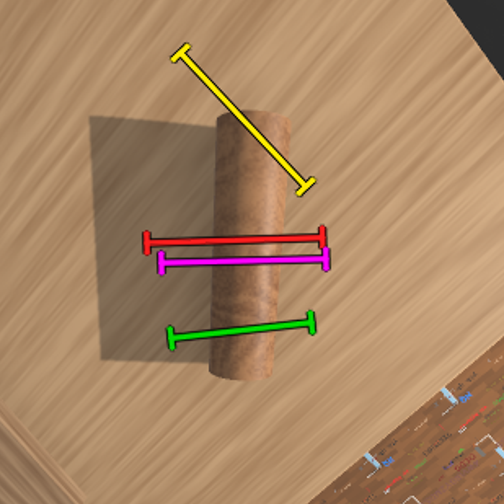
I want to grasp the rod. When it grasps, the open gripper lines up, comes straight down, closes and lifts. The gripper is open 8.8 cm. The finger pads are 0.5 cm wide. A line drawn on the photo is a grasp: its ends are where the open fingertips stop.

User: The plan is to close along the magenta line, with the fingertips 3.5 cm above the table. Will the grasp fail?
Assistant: Yes
